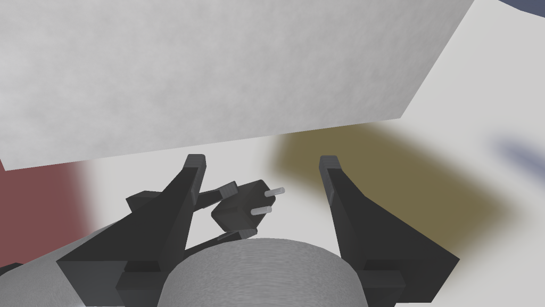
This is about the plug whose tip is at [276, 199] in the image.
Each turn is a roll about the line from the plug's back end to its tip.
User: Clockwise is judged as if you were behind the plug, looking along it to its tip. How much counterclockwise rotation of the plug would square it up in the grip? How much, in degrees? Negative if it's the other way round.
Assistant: 17

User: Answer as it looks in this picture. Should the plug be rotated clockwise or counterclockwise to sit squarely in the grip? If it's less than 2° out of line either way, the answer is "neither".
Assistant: Clockwise

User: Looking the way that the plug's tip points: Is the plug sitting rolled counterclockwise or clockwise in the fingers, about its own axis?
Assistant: Clockwise
